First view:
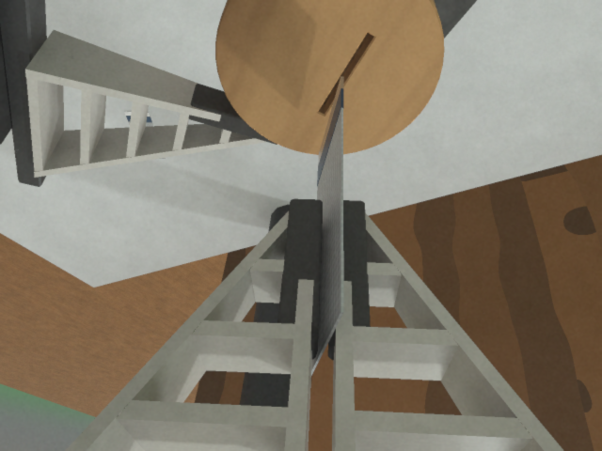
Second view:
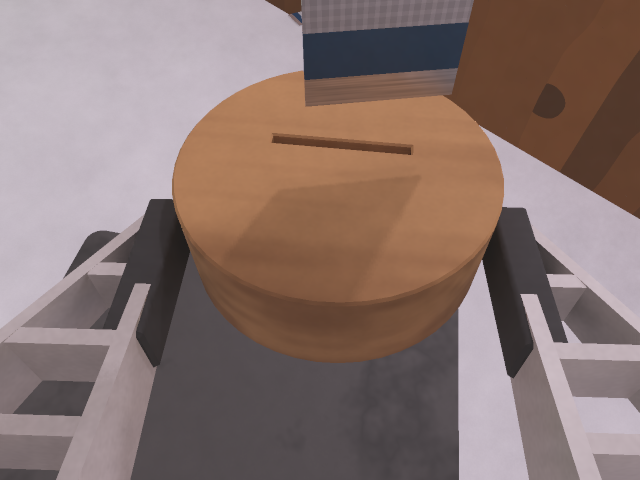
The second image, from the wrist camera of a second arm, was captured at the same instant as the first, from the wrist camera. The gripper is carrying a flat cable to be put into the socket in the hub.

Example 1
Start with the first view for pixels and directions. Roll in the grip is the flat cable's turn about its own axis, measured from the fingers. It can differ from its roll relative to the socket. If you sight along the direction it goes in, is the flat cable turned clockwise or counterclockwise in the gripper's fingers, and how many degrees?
Clockwise, 12 degrees
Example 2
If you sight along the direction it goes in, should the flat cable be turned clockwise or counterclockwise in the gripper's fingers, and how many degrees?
Counterclockwise, 12 degrees
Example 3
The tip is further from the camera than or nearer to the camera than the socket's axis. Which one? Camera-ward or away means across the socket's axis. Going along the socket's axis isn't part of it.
Further
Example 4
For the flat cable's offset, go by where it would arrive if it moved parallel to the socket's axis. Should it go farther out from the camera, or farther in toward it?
Farther in toward the camera, 4.0 mm.
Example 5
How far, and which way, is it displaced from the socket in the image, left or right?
2.9 mm left
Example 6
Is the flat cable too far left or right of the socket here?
left
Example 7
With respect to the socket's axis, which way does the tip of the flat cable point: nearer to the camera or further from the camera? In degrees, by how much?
0°
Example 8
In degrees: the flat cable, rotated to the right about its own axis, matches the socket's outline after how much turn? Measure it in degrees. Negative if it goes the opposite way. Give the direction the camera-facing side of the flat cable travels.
15
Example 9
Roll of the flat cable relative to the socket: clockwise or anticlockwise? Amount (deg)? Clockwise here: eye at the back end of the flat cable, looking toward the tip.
15° anticlockwise
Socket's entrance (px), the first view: x=344, y=77
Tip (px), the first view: x=330, y=118
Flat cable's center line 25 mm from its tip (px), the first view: x=327, y=208
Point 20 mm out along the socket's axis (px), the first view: x=345, y=137
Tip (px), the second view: x=379, y=99
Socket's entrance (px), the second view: x=340, y=143
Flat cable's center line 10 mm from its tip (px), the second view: x=386, y=27
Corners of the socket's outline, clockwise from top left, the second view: x=273, y=134, x=411, y=146, x=411, y=153, x=271, y=141
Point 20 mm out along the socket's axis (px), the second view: x=344, y=11
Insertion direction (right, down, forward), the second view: [0.00, 0.61, 0.79]
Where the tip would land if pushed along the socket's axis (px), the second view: x=374, y=149
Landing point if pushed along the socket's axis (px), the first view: x=330, y=94
